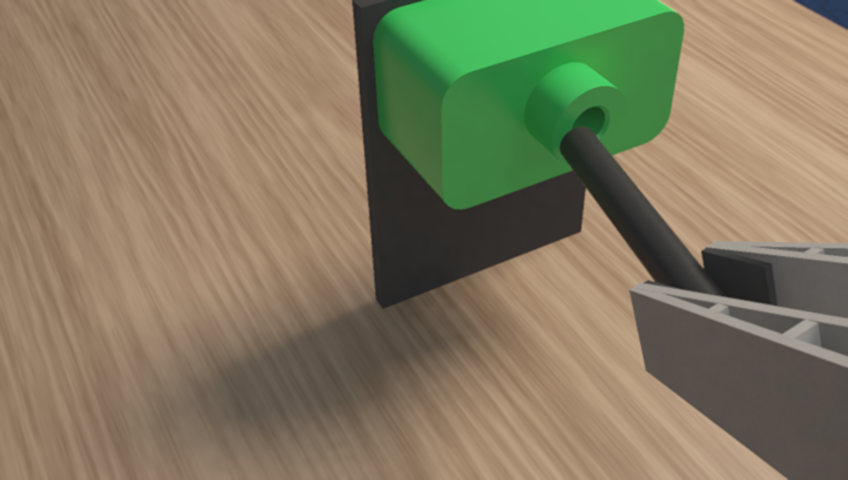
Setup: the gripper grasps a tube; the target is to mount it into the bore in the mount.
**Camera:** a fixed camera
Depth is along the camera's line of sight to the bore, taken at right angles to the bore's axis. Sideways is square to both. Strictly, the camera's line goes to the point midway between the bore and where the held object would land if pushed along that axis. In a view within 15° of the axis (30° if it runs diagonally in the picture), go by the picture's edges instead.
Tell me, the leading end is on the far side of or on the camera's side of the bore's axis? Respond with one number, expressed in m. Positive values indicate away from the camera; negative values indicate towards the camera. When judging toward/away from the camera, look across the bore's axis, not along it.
-0.002
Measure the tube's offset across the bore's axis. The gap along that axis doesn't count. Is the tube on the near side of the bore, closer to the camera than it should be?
Yes
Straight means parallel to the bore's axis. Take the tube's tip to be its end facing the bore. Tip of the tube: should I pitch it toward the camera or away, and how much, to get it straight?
Toward, 10.3°
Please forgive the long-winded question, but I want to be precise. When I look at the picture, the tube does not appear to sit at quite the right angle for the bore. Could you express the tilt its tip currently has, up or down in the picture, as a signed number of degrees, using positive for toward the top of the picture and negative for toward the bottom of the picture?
+7.1°
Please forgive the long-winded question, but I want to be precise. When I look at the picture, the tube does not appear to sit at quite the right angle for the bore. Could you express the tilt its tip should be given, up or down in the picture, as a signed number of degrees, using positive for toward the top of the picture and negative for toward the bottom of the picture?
-7.1°
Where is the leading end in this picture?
[577, 143]
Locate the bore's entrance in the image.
[590, 126]
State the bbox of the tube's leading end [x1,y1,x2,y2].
[559, 126, 595, 159]
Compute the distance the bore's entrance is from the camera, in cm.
23.6 cm
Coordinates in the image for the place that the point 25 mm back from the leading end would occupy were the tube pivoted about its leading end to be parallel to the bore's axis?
[643, 201]
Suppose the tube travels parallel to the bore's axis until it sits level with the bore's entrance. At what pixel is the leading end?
[571, 138]
